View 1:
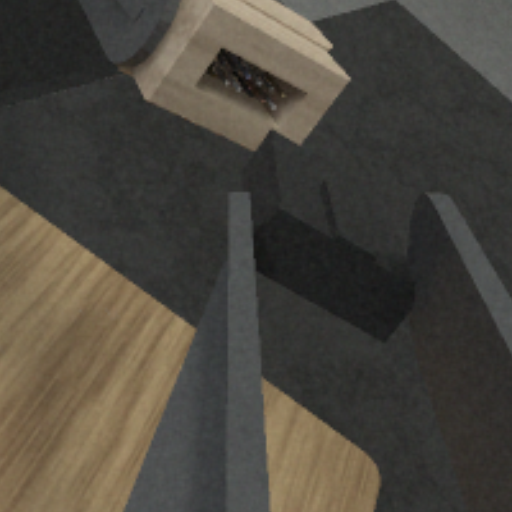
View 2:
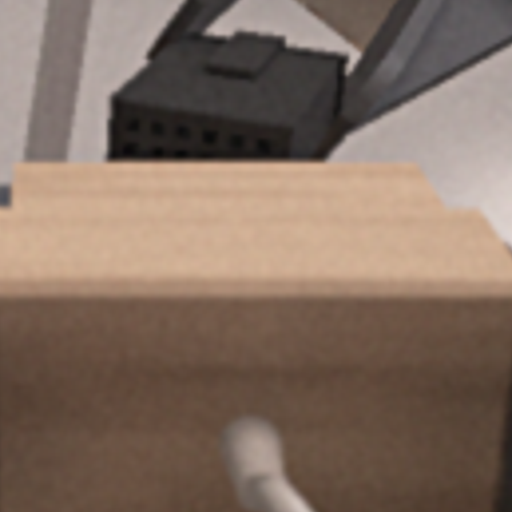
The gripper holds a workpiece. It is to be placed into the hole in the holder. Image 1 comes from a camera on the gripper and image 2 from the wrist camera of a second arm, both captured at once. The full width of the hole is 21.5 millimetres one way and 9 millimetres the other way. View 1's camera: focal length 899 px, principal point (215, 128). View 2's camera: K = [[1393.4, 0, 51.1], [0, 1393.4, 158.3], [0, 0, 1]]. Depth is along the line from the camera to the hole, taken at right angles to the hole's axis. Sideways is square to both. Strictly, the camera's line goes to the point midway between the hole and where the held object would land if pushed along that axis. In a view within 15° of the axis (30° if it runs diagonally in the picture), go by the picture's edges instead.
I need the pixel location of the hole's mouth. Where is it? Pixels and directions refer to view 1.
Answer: (252, 90)
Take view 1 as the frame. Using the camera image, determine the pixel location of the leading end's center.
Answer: (312, 182)
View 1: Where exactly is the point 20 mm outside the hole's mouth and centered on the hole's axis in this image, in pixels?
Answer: (291, 145)
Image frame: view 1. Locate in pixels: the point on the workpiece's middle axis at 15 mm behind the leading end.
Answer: (321, 225)
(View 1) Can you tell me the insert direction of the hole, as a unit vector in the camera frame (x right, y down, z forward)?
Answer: [-0.30, -0.51, 0.81]
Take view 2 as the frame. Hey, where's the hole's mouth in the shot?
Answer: (209, 277)
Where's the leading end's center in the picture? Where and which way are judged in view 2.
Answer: (195, 147)
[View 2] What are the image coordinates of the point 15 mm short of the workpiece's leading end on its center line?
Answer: (229, 108)
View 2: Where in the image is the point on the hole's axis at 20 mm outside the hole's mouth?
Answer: (188, 191)
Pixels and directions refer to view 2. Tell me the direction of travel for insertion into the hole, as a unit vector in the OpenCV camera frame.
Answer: [0.00, 0.36, -0.93]
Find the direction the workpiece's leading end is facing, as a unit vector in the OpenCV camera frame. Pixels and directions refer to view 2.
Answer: [-0.36, 0.32, -0.87]
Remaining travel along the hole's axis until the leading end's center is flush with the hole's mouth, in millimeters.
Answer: 32.3 mm
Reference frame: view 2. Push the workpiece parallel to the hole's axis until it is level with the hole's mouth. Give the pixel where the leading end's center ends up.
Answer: (230, 276)
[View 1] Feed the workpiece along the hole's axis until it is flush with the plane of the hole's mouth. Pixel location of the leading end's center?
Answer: (245, 85)
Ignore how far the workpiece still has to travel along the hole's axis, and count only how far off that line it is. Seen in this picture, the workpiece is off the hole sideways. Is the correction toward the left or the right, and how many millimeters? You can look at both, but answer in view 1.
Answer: Toward the right, 0.7 mm
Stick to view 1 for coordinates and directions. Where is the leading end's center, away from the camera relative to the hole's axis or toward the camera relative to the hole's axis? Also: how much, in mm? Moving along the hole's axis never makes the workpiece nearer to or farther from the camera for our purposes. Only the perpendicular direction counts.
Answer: 1.8 mm toward
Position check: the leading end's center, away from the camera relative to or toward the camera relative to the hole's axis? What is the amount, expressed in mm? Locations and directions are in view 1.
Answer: 1.8 mm toward
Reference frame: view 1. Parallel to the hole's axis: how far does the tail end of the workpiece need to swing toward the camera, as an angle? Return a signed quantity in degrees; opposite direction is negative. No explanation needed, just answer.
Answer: -19
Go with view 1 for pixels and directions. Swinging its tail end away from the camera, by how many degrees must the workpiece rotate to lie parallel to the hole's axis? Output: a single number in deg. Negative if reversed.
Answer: 19
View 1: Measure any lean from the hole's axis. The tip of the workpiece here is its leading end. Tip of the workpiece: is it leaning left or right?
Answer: Right.
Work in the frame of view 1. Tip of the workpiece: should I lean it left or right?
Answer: Left.
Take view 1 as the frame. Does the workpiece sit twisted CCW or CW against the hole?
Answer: It sits twisted 2° CCW.
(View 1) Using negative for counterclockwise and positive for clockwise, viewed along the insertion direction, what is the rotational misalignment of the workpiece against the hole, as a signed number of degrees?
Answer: -2°
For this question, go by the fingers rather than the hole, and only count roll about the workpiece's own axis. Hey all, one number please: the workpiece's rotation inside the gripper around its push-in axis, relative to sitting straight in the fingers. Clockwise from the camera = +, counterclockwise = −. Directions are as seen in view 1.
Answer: 32°
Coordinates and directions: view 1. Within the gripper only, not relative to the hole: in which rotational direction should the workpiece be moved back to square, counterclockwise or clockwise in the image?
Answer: Counterclockwise
